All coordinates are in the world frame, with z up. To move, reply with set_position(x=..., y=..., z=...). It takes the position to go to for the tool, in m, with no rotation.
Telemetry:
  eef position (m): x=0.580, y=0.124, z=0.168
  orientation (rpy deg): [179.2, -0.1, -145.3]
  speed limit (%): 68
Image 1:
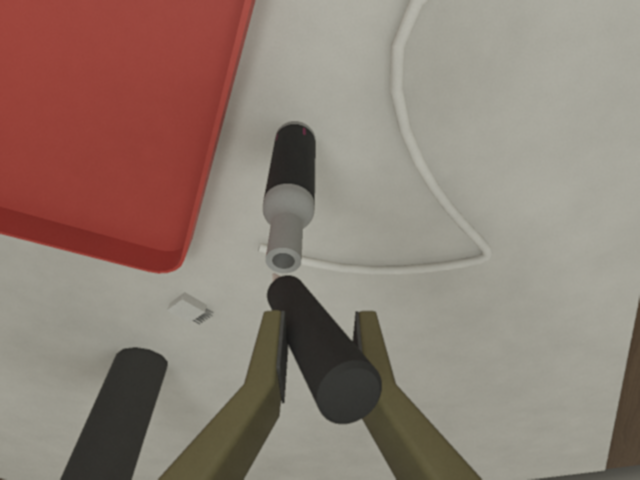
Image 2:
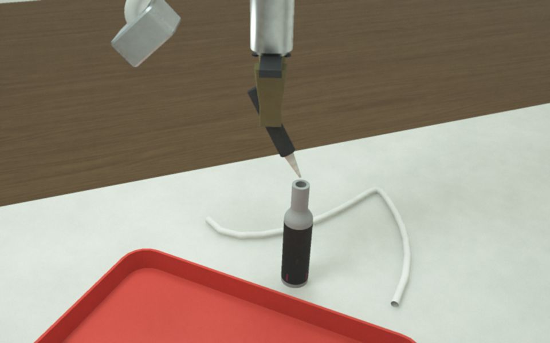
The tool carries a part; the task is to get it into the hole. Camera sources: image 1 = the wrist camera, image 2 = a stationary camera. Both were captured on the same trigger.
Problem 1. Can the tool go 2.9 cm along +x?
set_position(x=0.609, y=0.124, z=0.168)
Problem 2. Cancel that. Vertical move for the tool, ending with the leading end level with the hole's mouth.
set_position(x=0.580, y=0.124, z=0.160)
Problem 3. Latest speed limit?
68%
